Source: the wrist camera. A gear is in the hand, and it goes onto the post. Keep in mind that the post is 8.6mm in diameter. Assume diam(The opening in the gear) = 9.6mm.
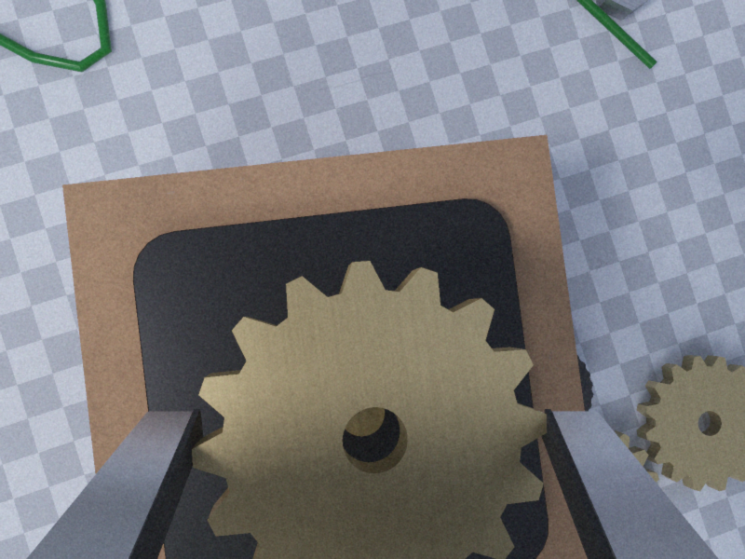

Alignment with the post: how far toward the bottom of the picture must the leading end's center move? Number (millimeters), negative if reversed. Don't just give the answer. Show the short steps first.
Leading end at [369, 431], post at [362, 413]
Gap along the axis ≈ 23.5 mm
Pushed straight on, it lands at [356, 410]
Its miss has a component of 2.7 px toward the top of the picture
Scale that way ≈ 5.3 px/mm
Offset = 2.7 / 5.3 = 0.5 mm
Answer: 0.5
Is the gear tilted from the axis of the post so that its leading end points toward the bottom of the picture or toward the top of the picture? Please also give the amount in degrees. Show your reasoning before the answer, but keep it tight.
Leading end at [369, 431]
10 mm back along its center line: [376, 443]
If it were straight, that would be at [376, 443]
The difference has a component of 0.0 px toward the bottom of the picture
At about 7.04 px/mm, that's 0.0 / 7.04 = 0.0 mm
Its rear end leans asin(0.0 / 10) = 0° that way
Answer: 0°
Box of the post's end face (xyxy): [339, 390, 384, 436]
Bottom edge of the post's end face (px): [362, 436]
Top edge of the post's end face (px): [362, 390]
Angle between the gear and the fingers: 26°
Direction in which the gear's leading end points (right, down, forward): [-0.11, 0.04, 0.99]
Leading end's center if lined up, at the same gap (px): [376, 434]
